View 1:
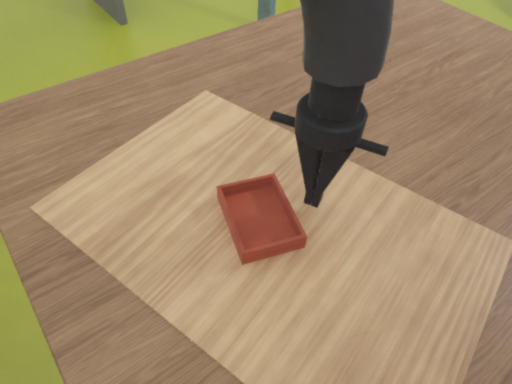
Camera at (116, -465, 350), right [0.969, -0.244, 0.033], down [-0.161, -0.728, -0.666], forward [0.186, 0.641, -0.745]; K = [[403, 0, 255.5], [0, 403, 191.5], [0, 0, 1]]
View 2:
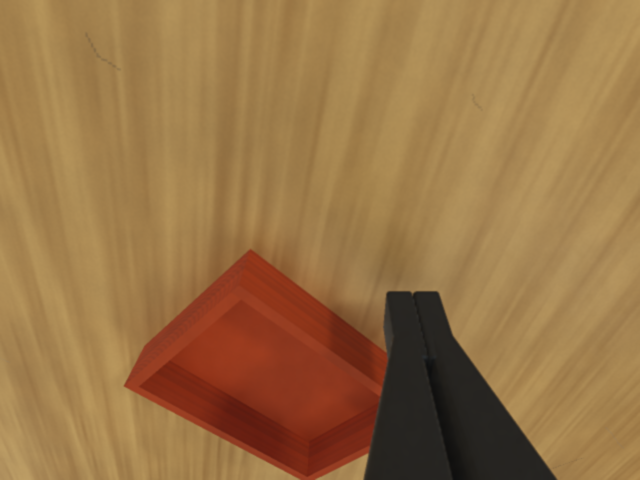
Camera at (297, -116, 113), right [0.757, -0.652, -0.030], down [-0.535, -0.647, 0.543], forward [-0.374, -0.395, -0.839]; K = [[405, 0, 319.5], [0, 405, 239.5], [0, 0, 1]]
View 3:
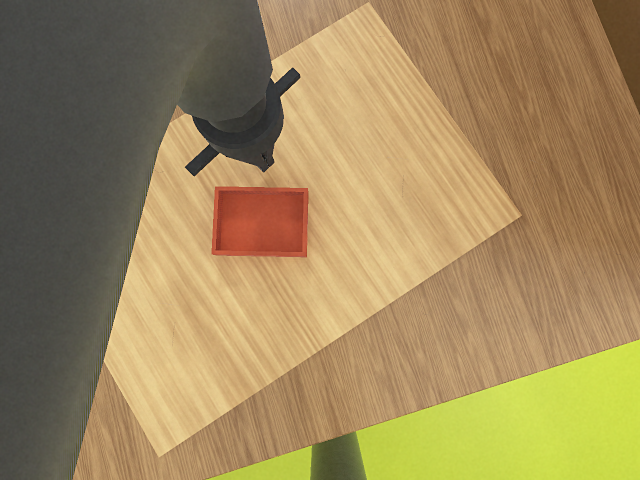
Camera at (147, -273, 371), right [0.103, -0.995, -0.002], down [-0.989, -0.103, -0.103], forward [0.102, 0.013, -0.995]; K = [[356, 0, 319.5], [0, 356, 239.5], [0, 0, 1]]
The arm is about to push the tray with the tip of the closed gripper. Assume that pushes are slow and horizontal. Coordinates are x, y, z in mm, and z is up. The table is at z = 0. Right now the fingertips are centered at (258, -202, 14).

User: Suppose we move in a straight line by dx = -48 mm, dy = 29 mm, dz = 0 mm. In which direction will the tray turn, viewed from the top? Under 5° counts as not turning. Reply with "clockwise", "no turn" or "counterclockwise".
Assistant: counterclockwise

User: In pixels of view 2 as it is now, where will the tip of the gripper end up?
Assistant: (244, 327)

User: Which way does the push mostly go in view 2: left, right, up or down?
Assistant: left

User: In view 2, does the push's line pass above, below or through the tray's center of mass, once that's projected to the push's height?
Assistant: Above it

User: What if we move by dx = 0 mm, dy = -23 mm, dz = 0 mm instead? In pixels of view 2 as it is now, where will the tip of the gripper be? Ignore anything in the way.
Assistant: (449, 348)
